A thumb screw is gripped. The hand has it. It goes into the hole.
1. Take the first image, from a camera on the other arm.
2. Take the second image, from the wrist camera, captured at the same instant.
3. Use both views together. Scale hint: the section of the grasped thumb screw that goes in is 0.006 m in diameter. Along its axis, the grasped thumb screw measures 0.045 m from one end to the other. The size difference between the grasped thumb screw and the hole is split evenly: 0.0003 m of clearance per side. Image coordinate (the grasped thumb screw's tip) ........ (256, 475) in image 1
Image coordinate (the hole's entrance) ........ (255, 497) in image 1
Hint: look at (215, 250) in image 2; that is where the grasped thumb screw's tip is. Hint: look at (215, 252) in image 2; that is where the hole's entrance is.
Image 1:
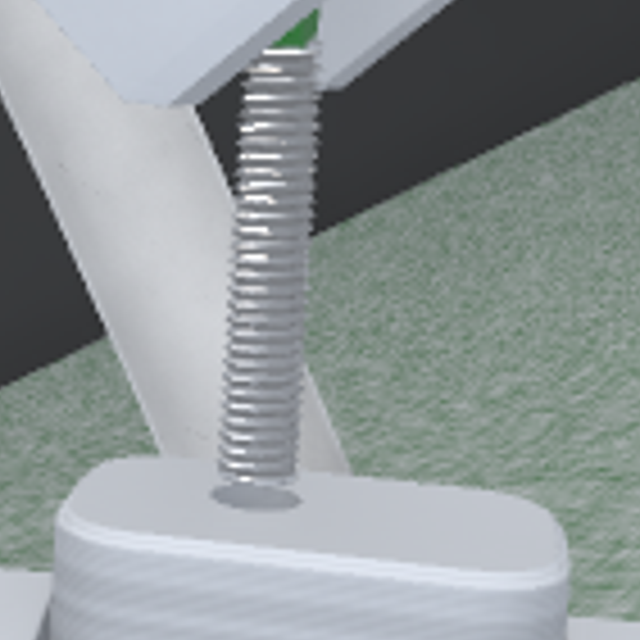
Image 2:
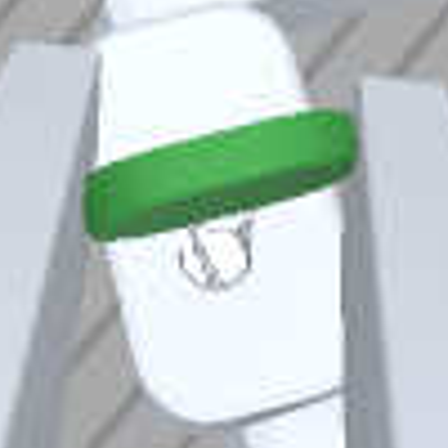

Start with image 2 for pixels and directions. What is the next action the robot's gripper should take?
It's lined up and straight, so push it straight in.
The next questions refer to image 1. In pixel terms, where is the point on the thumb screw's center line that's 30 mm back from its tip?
(283, 61)
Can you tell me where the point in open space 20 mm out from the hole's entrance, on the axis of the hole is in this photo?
(272, 223)
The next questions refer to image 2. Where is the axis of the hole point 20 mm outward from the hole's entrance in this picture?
(217, 219)
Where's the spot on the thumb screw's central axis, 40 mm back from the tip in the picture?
(220, 172)
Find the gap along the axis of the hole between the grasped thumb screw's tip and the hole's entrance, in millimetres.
1.6 mm
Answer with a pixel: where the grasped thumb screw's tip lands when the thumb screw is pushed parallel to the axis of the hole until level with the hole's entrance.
(215, 252)
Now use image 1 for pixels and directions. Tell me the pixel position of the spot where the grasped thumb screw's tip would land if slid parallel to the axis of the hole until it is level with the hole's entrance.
(255, 497)
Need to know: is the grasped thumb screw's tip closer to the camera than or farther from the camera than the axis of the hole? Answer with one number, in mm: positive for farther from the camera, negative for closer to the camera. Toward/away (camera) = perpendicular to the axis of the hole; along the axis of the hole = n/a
0.0
